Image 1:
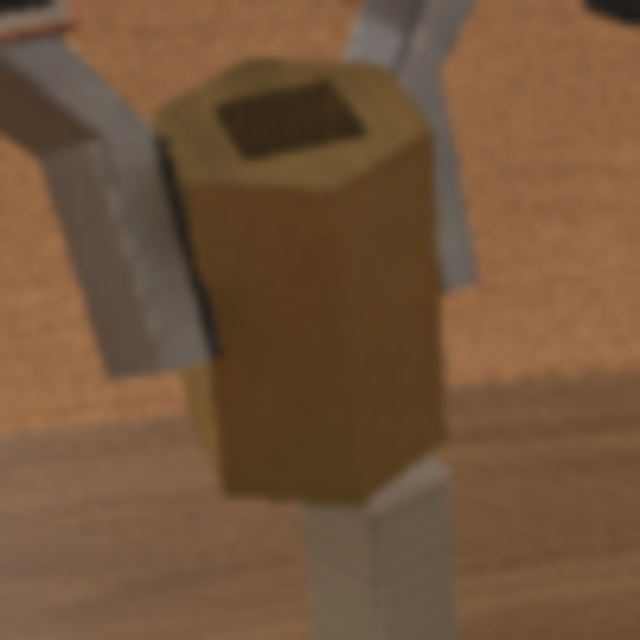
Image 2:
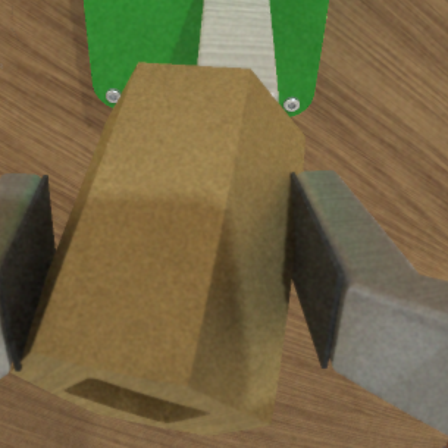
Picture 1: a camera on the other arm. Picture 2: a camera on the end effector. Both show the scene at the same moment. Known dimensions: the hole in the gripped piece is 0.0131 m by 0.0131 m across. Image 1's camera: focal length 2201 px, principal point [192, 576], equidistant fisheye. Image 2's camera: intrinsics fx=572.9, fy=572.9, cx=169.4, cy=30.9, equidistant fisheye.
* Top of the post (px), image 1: [373, 460]
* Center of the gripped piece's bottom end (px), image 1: [316, 431]
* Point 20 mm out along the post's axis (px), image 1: [362, 296]
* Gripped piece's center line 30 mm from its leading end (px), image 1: [296, 202]
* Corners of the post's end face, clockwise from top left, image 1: [307, 462], [376, 430], [439, 458], [370, 491]
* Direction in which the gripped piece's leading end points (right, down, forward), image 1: [0.10, 0.75, 0.65]
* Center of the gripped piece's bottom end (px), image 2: [202, 128]
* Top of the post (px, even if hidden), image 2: [234, 131]
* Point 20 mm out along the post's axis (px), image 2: [231, 235]
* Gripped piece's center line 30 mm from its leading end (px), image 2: [154, 323]
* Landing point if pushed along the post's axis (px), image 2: [204, 110]
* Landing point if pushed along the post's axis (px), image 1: [319, 464]

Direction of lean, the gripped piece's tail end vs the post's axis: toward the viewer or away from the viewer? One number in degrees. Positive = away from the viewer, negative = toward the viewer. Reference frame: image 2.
8

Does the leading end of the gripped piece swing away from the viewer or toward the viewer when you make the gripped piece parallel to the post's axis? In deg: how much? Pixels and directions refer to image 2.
Away, 8 deg

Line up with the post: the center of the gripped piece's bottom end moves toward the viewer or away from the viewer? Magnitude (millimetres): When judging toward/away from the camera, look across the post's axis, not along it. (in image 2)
Away, 4.0 mm

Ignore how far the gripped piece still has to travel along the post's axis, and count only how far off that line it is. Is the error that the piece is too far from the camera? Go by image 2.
No

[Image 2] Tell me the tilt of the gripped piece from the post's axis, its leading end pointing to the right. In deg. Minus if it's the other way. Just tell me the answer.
7

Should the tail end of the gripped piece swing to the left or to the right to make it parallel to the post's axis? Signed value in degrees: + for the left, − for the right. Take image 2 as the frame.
-7

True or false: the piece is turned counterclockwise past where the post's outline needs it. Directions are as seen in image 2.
False

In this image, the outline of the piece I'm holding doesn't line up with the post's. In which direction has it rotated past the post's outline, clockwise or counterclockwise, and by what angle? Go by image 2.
Clockwise, 24°.
